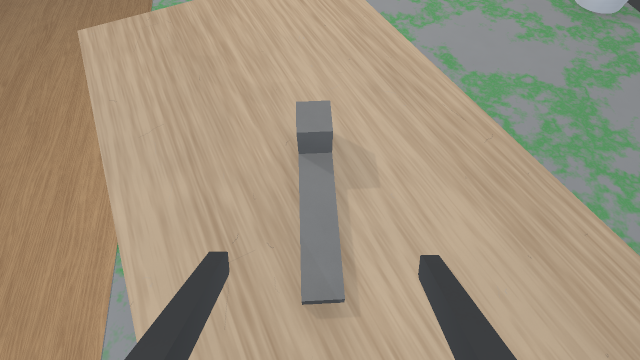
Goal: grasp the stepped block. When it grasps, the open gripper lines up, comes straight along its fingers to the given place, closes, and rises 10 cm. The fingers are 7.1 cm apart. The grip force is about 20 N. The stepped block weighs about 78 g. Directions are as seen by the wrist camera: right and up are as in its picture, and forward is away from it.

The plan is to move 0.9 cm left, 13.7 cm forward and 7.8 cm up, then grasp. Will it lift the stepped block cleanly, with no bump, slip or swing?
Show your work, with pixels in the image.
Open fingertips: (266, 120) and (355, 121)
Their height above the table: 5.2 cm
Way in: clear.
Between the pads: nothing. They close 1.2 cm short of it.
Answer: No
